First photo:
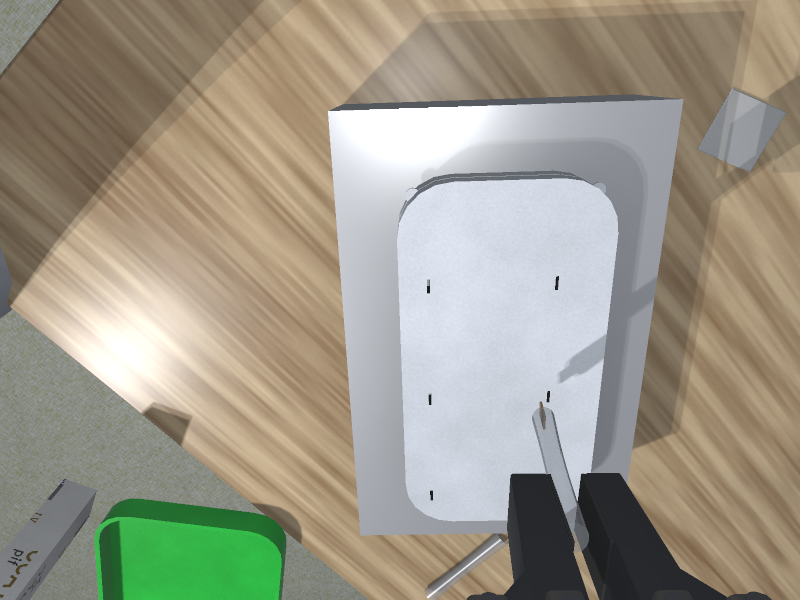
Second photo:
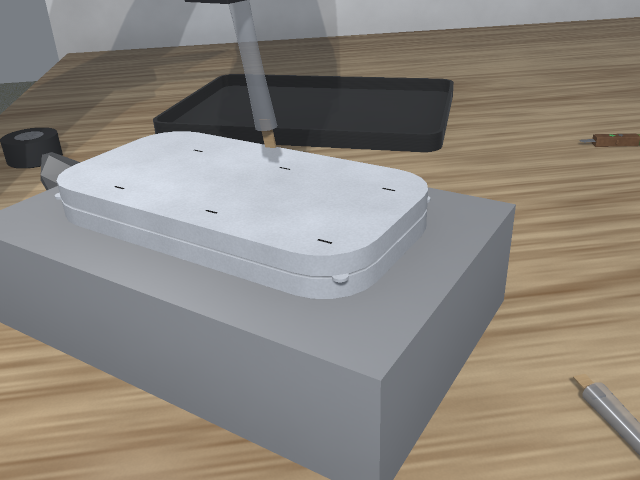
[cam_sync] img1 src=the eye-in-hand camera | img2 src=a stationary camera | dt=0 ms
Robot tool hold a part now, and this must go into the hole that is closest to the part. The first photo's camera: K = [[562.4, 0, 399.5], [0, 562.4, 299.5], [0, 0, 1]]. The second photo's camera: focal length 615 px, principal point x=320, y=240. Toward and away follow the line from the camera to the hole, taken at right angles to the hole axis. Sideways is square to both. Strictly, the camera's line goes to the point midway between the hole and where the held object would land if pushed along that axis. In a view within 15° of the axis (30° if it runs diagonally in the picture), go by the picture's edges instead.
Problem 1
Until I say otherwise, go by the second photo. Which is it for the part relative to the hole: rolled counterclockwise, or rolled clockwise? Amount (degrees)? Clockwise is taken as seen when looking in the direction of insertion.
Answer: 1° counterclockwise
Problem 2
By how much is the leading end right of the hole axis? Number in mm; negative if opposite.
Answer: -5
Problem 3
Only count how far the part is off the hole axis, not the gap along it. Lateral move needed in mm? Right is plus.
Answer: 5 mm
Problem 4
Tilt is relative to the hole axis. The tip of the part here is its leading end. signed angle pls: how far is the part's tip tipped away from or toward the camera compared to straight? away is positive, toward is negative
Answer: +2°
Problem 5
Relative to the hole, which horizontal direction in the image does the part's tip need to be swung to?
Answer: Left
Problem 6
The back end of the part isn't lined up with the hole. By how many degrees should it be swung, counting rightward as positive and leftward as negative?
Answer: +7°
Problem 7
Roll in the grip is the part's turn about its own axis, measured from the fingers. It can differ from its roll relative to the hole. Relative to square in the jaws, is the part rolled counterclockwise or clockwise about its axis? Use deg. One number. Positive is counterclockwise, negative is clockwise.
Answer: +1
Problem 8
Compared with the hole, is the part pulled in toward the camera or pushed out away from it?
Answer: Pulled in
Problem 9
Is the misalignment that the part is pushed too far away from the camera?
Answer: No
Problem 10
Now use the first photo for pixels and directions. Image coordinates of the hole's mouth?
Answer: x=548, y=396
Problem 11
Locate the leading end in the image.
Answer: x=540, y=407
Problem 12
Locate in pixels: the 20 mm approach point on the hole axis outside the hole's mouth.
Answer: x=562, y=428
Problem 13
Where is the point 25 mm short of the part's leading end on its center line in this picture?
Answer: x=550, y=445
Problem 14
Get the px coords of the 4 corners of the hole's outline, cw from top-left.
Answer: x=547, y=391, x=550, y=391, x=549, y=402, x=546, y=402
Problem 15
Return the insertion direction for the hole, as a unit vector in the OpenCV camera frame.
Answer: [0.01, -0.37, 0.93]
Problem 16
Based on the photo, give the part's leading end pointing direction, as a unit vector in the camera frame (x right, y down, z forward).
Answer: [0.12, -0.29, 0.95]
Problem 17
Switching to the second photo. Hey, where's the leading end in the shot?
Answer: x=270, y=147
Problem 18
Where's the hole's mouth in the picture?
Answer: x=284, y=168
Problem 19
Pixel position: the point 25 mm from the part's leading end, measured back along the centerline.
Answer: x=256, y=82
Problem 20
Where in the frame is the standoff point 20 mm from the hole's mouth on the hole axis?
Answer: x=281, y=118
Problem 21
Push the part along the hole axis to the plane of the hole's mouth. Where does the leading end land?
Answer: x=272, y=172
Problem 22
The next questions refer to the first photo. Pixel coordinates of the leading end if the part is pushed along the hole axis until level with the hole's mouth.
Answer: x=534, y=392
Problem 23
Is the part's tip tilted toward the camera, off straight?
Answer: No.
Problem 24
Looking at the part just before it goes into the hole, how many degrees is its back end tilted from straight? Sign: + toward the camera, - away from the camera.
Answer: +7°
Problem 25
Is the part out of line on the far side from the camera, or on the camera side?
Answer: On the camera side, 4 mm.
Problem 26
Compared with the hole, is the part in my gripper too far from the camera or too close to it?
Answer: It's too close to the camera.
